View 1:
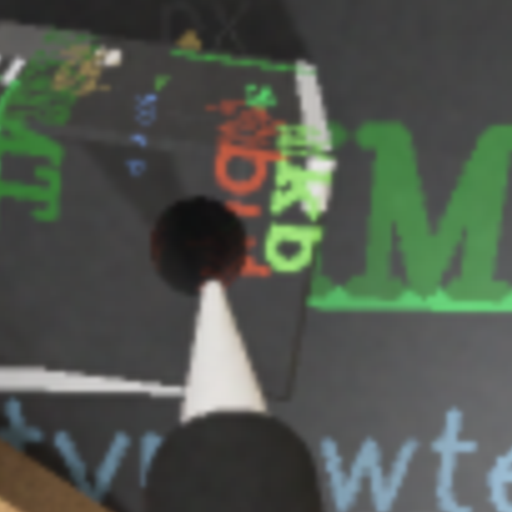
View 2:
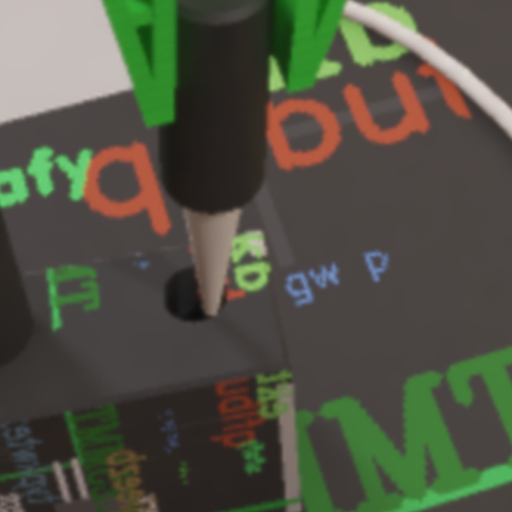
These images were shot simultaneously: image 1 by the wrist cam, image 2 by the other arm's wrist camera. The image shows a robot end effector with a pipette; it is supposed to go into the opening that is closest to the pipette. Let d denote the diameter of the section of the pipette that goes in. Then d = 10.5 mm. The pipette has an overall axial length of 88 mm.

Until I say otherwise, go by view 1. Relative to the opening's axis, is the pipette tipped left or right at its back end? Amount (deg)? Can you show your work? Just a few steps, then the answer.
Tip at [212, 290]
30 mm back along its center line: [224, 416]
If it were straight, that would be at [207, 393]
The difference has a component of 18.8 px right
At about 10.46 px/mm, that's 18.8 / 10.46 = 1.8 mm
Its back end leans asin(1.8 / 30) = 3° that way, so its tip points left
Answer: Right, 3 degrees

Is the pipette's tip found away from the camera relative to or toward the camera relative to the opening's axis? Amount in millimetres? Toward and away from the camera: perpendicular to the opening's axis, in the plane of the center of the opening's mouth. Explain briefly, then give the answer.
View 1: tip at [212, 290], opening at [199, 247]
View 2: tip at [211, 310], opening at [194, 293]
Let g be the gap along the axis, d the offset away from view 1's camera, and s the offset to the right in view 1
s ≈ 1.8 mm
In view 1 it looks 4.5 mm out along the axis: 0.29 g + 0.96 d - 0.02 s = 4.5
In view 2 it looks -3.1 mm out along the axis: 0.53 g - 0.84 d + 0.08 s = -3.1
Solving: g = 0.9 mm, d = 4.4 mm
Answer: Away, 4.4 mm

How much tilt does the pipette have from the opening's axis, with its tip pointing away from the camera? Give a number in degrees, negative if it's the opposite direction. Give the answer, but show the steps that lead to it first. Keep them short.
If it were straight, the pipette would be seen about 18° from end-on
It's seen about 23° from end-on
Its back end leans 23 - 18 = 5° away from the camera, so its tip points toward the camera
Answer: -5
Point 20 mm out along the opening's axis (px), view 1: [194, 308]
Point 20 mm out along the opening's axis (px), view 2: [185, 226]
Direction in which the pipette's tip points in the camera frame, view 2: [-0.06, 0.59, 0.81]
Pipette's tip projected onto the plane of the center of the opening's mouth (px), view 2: [211, 313]
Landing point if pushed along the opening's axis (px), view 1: [212, 288]
